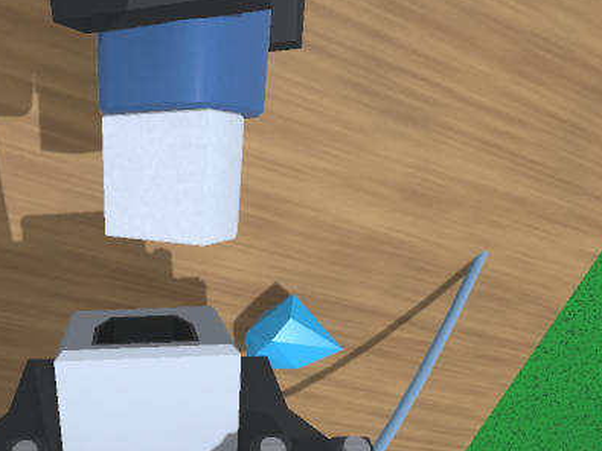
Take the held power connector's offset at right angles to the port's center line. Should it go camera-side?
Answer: No.
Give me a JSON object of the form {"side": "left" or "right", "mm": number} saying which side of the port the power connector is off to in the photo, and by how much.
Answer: {"side": "right", "mm": 6.5}
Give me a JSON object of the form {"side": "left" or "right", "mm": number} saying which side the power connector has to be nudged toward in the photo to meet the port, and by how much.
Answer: {"side": "left", "mm": 6.5}
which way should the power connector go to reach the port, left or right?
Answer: left
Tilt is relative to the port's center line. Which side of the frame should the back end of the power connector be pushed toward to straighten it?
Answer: Left
